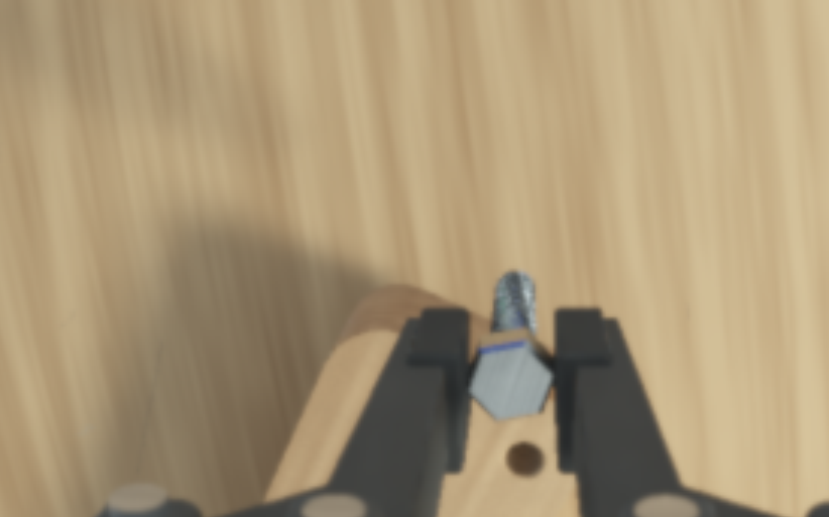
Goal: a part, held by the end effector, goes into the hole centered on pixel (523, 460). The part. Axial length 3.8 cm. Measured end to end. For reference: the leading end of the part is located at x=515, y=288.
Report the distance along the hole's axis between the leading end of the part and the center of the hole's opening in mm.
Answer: 8.7 mm
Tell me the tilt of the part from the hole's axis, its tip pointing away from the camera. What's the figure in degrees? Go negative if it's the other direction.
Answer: 0
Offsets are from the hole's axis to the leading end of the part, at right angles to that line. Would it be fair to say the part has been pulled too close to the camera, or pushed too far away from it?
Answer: pulled
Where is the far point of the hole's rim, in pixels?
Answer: x=523, y=477
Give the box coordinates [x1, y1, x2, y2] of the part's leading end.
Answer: [495, 269, 535, 307]
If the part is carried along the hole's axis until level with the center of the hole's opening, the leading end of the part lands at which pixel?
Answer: x=516, y=272
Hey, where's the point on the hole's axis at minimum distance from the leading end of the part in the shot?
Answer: x=523, y=484
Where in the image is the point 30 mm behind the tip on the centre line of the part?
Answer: x=511, y=359
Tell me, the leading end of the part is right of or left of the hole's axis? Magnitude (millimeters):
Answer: left, 1.9 mm
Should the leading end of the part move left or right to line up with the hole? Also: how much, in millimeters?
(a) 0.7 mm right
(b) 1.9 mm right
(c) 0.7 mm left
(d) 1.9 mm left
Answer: b
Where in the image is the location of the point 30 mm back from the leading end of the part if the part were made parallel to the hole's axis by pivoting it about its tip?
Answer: x=512, y=360
